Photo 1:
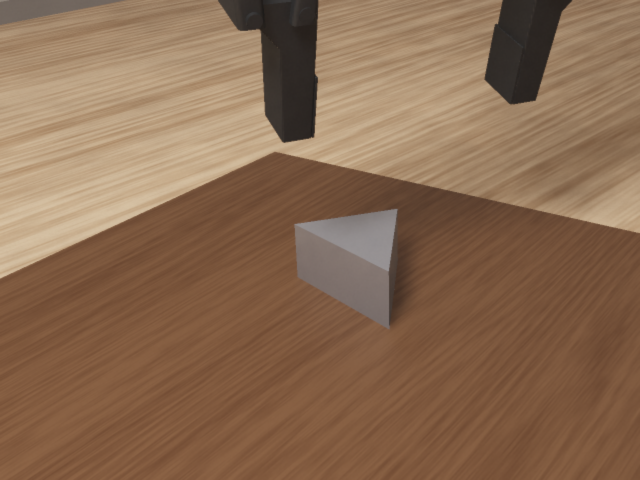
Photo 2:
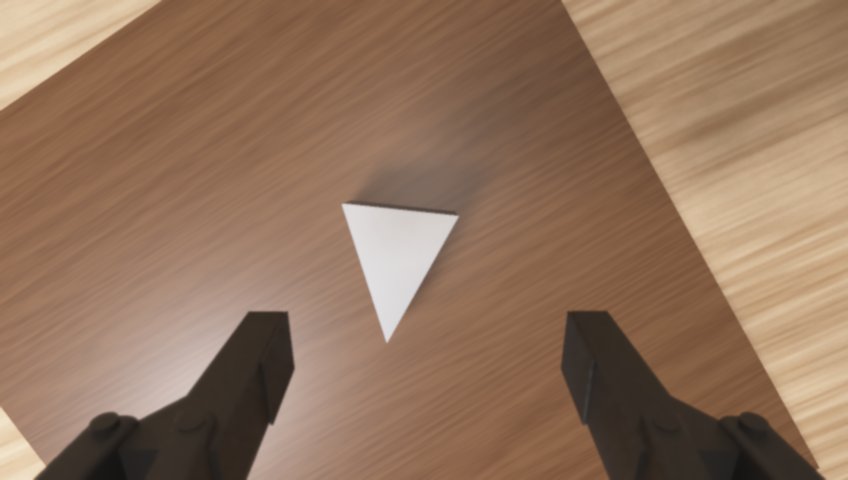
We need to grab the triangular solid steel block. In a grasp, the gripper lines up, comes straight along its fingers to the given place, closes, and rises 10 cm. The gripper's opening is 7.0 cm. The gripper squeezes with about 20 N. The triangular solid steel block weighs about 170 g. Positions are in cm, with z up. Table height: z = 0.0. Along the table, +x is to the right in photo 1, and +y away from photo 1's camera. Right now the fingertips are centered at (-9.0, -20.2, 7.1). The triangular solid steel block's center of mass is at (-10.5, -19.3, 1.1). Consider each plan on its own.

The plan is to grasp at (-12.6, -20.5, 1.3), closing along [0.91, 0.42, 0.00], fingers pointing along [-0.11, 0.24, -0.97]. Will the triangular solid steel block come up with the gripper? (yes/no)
no

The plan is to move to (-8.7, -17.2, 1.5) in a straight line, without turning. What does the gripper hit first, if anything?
The triangular solid steel block

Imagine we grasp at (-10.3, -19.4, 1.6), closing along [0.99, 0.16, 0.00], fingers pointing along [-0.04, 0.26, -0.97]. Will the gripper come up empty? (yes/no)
no

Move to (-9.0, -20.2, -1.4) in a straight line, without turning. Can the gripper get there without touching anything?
No.

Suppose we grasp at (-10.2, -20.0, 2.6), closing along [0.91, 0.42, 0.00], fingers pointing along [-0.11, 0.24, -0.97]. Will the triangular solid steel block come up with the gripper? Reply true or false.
false

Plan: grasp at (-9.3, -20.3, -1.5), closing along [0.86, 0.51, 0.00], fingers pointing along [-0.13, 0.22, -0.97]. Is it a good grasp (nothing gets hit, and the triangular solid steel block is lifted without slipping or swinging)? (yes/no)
no

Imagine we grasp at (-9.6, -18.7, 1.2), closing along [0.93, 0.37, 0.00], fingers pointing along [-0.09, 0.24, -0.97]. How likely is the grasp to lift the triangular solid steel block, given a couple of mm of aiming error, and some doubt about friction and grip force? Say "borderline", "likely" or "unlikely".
likely
